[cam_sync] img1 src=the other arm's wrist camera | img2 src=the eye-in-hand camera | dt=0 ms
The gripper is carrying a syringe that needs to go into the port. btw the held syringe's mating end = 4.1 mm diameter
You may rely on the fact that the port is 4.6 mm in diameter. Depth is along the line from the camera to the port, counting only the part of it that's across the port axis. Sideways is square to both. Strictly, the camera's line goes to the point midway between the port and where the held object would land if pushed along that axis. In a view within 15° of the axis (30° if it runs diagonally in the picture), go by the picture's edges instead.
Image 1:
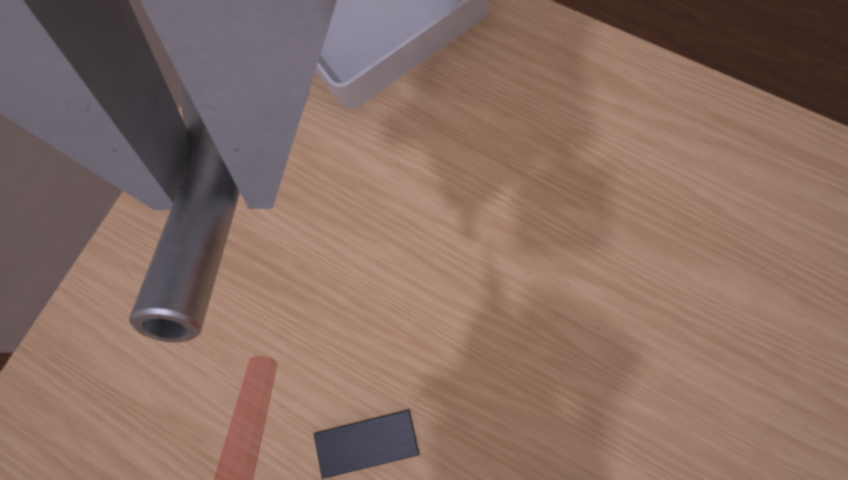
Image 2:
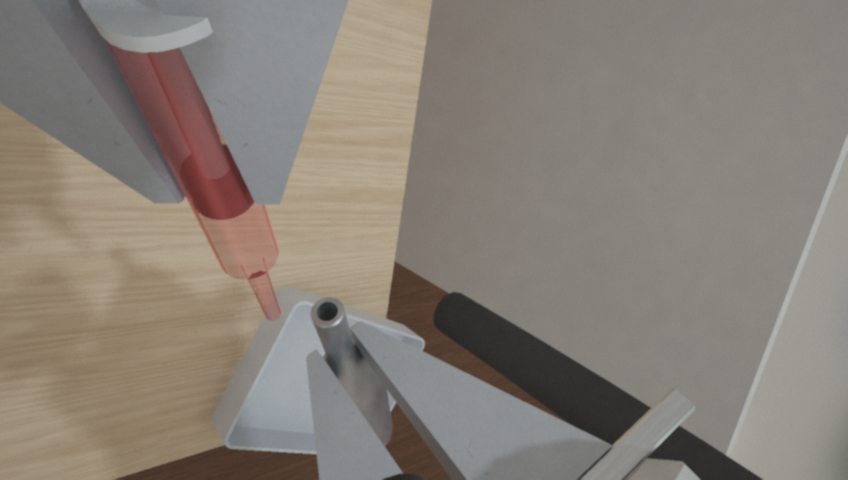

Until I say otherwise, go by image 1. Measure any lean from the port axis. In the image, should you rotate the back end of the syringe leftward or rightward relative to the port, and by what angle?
Rightward, 3.3°

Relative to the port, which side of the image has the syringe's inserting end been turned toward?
Right

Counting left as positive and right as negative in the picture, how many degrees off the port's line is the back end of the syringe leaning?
3.3°

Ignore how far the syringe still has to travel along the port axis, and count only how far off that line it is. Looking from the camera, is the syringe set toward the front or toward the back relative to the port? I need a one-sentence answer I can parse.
It is set toward the back.

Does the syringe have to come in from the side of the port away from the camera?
Yes

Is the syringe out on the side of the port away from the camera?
Yes

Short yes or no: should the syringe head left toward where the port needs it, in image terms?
Yes

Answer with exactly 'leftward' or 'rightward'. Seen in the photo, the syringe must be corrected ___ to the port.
leftward

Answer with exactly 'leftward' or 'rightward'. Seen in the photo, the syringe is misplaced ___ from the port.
rightward
